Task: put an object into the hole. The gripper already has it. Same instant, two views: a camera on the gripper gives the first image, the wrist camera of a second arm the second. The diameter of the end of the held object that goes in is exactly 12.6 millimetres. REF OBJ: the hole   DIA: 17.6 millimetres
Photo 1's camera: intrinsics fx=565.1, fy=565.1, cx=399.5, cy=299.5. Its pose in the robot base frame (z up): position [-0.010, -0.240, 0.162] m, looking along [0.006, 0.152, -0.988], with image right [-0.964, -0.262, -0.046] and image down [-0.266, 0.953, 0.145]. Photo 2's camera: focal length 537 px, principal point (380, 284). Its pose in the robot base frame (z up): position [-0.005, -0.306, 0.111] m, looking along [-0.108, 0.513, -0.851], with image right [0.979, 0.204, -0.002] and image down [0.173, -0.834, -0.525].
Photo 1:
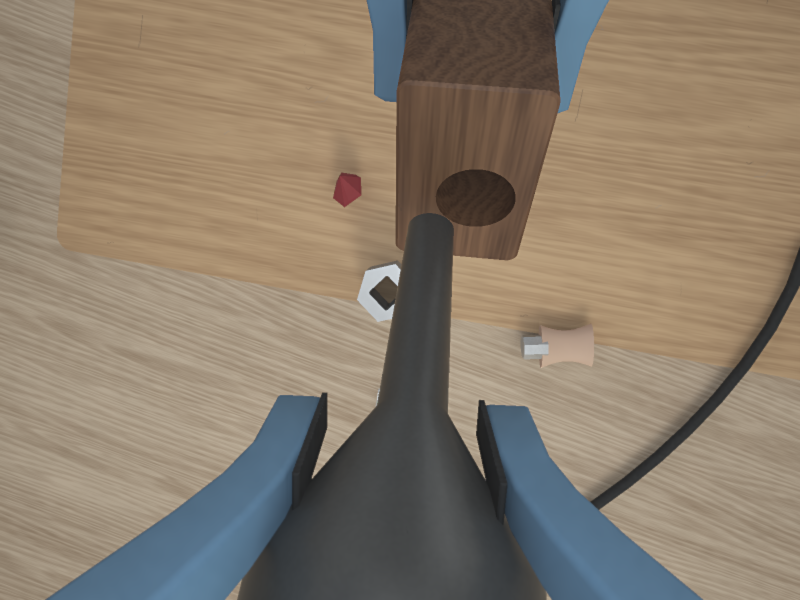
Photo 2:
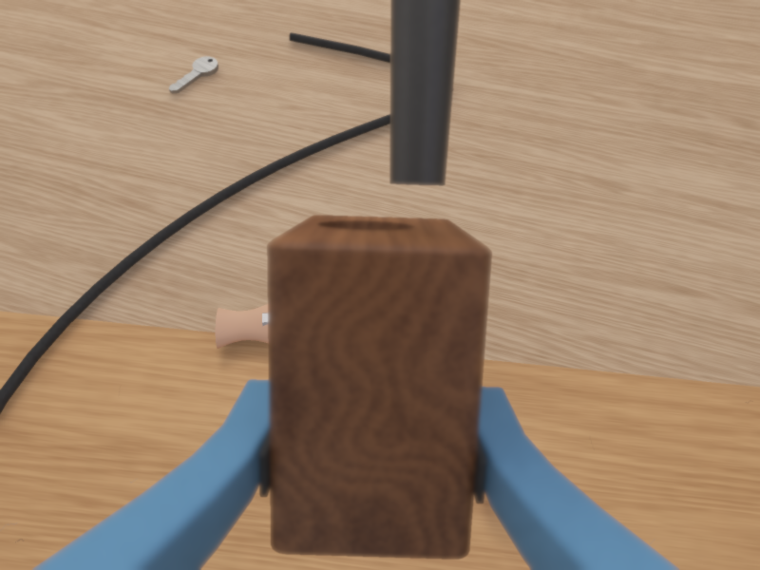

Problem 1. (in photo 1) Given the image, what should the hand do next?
Shift the object 9.3 mm right and 2.3 mm towards the camera. Then push it straight in.
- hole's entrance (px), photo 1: (475, 199)
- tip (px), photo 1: (430, 229)
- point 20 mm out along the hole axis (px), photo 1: (472, 270)
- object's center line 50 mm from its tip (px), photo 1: (408, 448)
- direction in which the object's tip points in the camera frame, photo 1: [0.11, -0.81, 0.57]
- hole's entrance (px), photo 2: (366, 225)
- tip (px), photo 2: (417, 184)
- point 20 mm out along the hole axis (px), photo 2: (369, 110)
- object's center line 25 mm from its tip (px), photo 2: (423, 39)
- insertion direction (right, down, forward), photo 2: [-0.03, 0.98, 0.20]
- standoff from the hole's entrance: 7.6 mm
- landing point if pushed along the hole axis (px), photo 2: (415, 225)
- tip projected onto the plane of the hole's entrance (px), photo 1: (433, 204)
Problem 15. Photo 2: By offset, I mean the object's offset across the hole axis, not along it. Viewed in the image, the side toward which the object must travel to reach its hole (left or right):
Left
